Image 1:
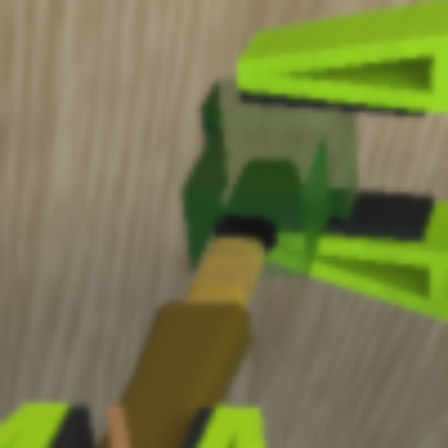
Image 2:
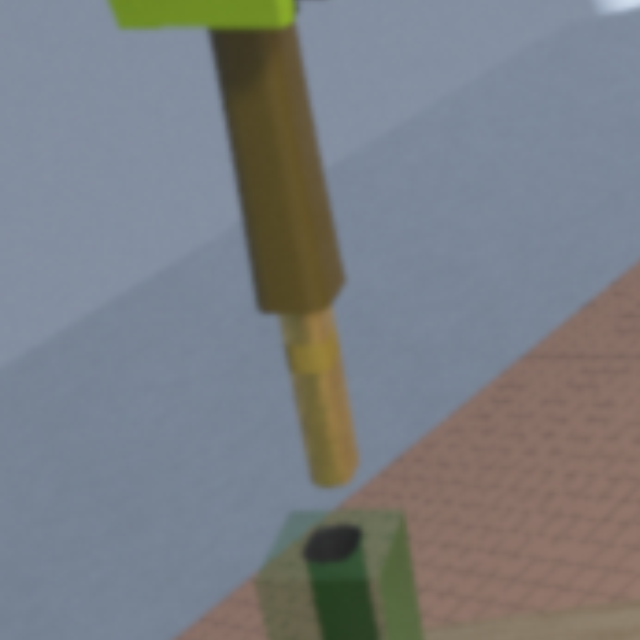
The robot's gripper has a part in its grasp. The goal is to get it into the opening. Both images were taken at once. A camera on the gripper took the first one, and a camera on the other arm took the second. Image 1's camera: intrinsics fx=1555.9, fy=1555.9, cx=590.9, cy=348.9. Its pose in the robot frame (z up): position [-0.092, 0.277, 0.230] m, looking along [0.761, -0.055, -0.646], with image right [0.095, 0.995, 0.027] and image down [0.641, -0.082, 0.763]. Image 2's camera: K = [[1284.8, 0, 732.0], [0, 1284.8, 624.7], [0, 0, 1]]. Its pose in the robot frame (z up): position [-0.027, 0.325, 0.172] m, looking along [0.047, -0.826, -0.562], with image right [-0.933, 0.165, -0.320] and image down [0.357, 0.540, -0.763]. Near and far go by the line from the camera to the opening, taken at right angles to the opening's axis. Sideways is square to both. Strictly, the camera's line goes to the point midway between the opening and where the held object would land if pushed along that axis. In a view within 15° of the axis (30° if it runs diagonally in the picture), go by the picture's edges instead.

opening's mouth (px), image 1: [245, 235]
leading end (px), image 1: [237, 252]
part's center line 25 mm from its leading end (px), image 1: [165, 416]
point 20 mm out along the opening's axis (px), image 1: [193, 352]
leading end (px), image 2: [335, 473]
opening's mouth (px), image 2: [332, 543]
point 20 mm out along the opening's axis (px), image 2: [279, 267]
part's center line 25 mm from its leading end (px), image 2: [264, 86]
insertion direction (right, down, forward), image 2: [0.00, 0.84, 0.55]
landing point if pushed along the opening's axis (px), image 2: [349, 547]
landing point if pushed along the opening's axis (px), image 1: [251, 221]
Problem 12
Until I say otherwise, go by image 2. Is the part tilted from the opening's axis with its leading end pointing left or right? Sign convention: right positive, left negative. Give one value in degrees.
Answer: 0
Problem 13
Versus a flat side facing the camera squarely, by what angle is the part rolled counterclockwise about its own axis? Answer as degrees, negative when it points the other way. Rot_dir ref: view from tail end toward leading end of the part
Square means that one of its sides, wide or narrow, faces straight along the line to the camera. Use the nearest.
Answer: -16
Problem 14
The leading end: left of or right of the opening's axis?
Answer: right
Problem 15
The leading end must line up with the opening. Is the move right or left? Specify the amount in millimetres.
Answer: left, 1.1 mm
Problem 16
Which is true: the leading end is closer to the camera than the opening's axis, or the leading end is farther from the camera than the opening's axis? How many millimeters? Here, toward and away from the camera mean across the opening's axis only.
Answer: closer, 1.0 mm
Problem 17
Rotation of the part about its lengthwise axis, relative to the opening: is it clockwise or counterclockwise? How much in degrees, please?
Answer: 0°
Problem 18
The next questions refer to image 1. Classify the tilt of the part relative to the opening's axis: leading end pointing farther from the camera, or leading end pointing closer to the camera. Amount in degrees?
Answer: 0°
